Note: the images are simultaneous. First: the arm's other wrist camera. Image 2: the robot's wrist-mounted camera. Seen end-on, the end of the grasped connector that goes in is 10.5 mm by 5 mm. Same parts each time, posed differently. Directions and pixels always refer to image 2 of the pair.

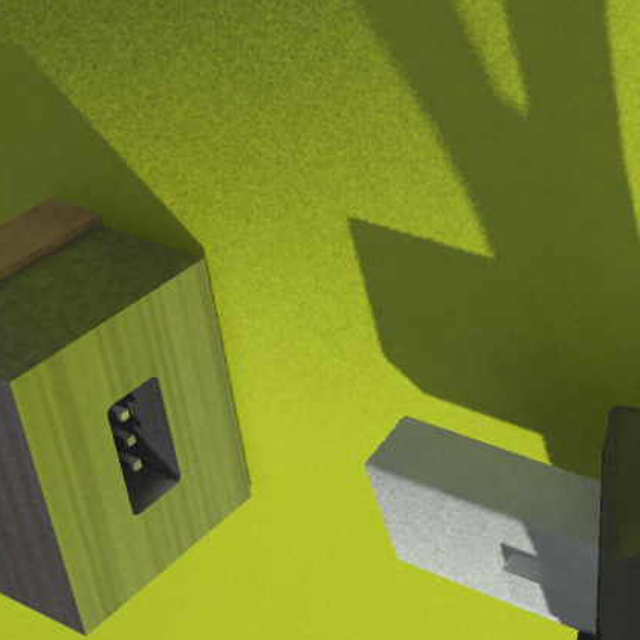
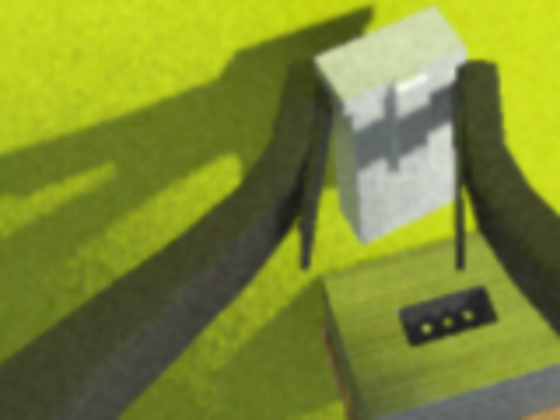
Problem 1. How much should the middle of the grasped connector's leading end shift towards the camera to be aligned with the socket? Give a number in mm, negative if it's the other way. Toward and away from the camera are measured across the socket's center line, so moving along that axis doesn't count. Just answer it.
-1
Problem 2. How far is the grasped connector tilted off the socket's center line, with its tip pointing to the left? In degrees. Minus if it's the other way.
-0.4
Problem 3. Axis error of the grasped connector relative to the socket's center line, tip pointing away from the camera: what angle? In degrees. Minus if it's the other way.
-0.4
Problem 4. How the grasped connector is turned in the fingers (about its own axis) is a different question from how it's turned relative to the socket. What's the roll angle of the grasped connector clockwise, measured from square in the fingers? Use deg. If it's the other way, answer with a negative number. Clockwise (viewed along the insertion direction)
-30.0

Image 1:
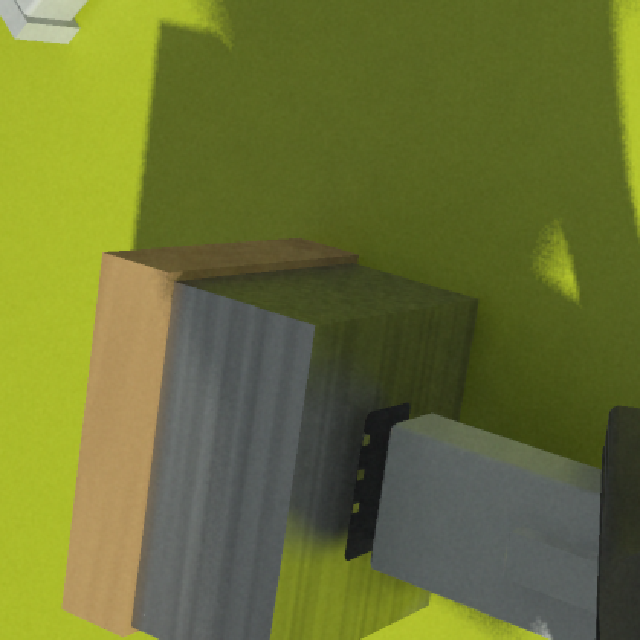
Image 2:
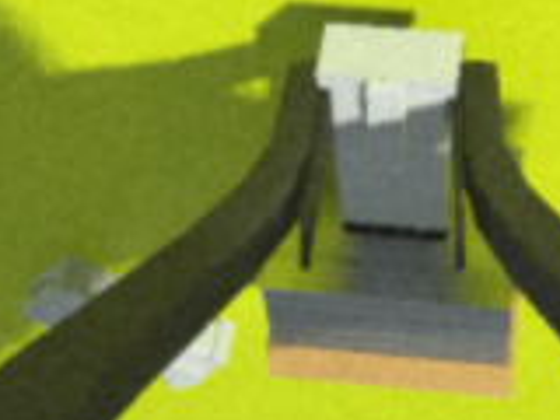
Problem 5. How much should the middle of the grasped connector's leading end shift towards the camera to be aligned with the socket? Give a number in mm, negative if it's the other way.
0
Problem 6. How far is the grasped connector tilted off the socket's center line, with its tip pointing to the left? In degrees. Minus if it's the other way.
0.0
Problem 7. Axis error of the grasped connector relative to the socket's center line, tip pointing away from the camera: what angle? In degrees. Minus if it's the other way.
0.0
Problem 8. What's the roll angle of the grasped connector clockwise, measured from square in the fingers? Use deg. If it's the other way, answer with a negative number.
5.9

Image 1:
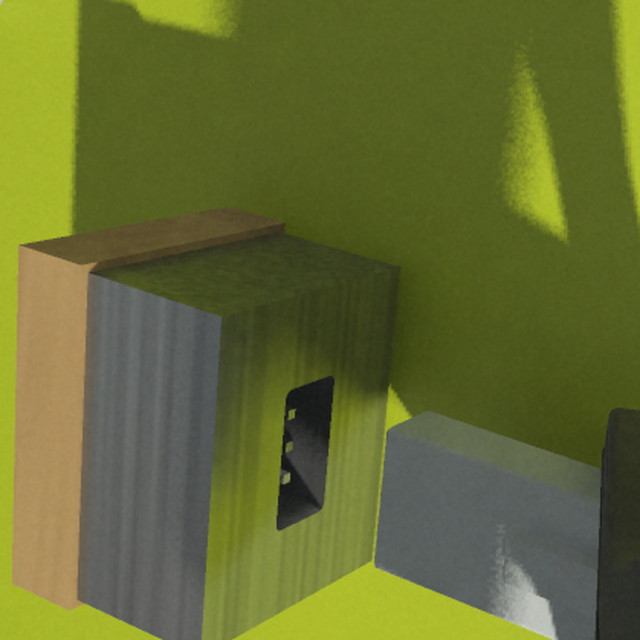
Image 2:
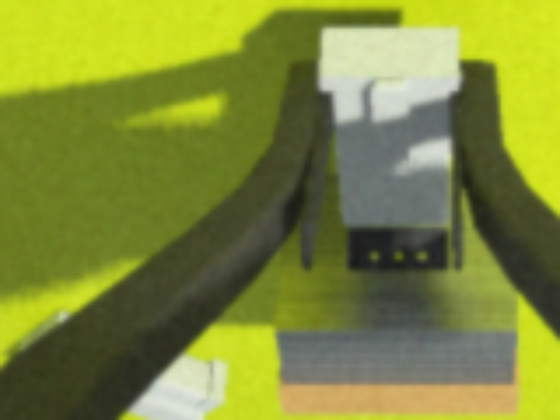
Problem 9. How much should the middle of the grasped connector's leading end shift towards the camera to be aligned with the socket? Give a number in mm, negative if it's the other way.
0
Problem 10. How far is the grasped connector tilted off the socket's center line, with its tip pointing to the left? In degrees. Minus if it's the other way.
0.0
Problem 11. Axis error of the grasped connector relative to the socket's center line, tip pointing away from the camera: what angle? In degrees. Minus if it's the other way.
0.0
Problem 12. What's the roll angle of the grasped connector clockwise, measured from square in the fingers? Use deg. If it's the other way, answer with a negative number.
0.0

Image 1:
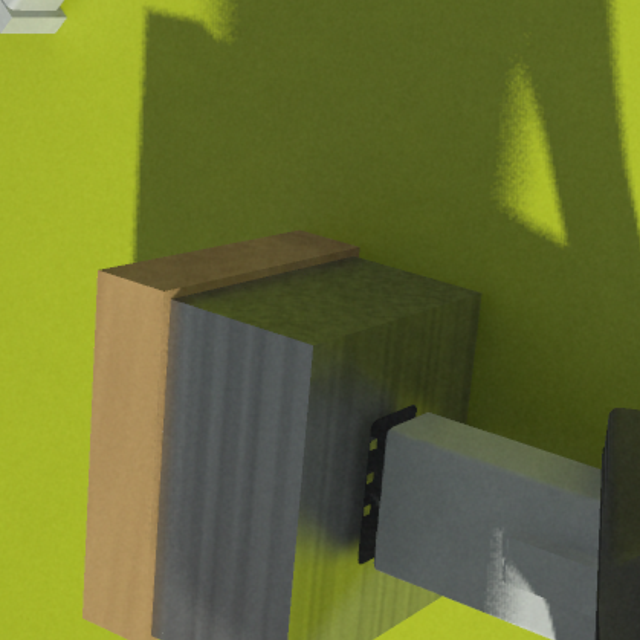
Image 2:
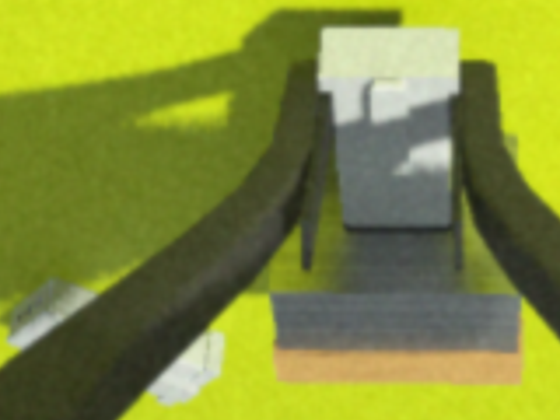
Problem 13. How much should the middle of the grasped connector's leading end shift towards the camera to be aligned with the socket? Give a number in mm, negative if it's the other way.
0
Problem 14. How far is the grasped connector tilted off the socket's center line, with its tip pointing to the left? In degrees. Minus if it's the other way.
-0.2
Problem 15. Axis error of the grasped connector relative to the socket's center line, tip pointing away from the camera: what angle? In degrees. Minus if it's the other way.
0.0
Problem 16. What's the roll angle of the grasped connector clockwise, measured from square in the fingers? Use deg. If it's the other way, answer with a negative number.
0.7
